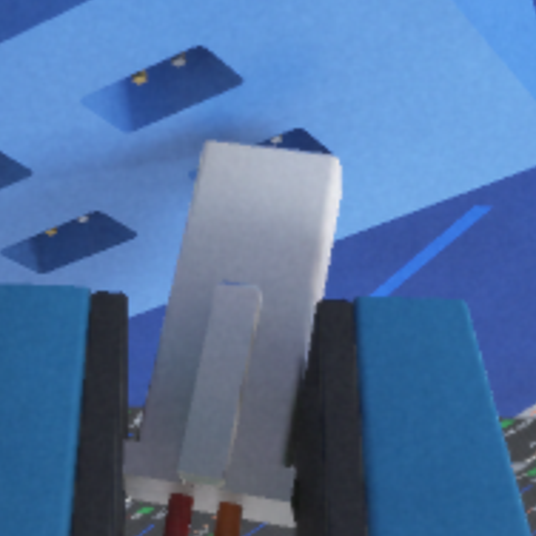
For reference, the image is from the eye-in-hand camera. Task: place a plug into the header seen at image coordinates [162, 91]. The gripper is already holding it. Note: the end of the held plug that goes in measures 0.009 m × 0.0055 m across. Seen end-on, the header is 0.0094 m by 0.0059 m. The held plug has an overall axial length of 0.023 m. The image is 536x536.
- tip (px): (274, 164)
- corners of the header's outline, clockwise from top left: (75, 100), (201, 43), (247, 82), (126, 134)
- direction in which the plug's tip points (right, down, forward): [0.20, -0.88, 0.43]
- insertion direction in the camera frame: [-0.13, -0.87, 0.48]
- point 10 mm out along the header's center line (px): (182, 230)
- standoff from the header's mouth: 3.0 mm
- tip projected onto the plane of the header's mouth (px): (267, 126)
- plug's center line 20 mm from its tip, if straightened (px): (326, 452)
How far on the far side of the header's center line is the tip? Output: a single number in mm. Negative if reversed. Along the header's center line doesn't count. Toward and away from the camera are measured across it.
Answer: 6.6
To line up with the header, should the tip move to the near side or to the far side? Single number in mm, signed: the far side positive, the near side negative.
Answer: -6.6
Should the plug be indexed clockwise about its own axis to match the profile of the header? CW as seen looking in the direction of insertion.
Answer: no
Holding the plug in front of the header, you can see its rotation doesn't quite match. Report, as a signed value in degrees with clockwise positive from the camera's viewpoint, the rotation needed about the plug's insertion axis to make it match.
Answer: -24.6 degrees
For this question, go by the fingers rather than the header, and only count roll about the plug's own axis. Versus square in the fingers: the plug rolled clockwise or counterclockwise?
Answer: counterclockwise
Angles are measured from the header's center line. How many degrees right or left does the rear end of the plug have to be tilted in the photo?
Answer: 19.3° right.
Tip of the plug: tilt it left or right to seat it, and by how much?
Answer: Left by 19.3°
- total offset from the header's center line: 9.2 mm
